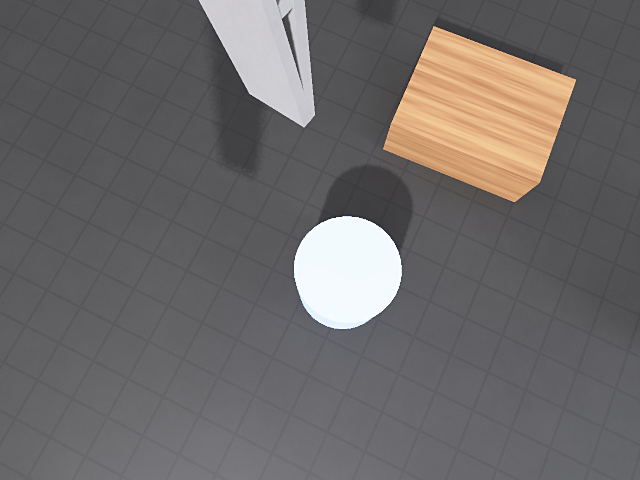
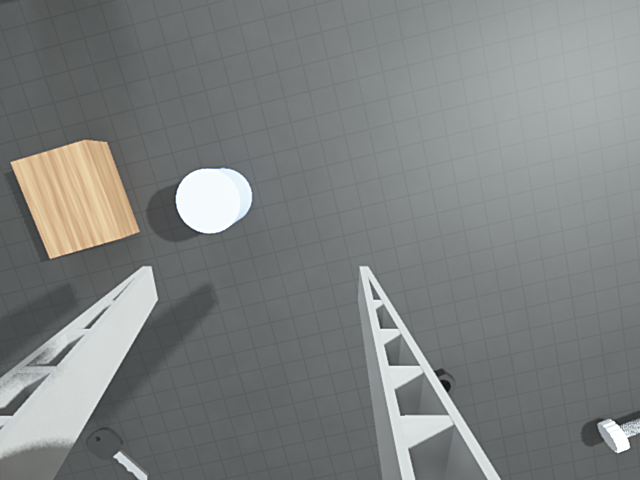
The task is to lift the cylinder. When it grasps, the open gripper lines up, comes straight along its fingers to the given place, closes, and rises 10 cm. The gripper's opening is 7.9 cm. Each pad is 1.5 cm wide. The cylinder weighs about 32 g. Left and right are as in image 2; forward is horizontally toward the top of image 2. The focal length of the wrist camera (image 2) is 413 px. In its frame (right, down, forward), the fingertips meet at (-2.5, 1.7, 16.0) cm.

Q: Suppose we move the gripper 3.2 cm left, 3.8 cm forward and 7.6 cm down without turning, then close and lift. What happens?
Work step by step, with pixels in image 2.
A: Open fingertips: (145, 177) and (288, 177)
Their height above the table: 3.2 cm
Way in: clear.
The fingers overlap it by 0.9 cm from their tips.
Width at the pads: 3.3 cm
Once gripped, the pads press on it about 10° from head-on.
Weight: about 32 g
Center of mass: (217, 198)
The pads can hold that.
Answer: It's held firmly, and lifts cleanly.

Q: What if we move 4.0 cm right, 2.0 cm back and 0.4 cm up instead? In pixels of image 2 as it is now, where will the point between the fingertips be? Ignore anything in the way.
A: (360, 335)

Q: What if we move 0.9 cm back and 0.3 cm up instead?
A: (256, 308)

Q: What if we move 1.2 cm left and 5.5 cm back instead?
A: (231, 412)

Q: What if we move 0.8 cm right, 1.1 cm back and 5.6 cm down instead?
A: (289, 273)
